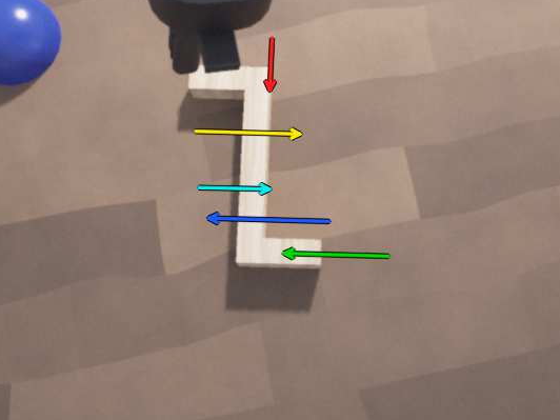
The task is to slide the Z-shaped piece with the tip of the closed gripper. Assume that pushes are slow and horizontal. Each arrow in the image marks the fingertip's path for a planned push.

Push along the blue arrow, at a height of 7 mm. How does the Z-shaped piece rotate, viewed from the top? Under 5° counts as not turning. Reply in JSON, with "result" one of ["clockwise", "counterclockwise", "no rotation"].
{"result": "clockwise"}
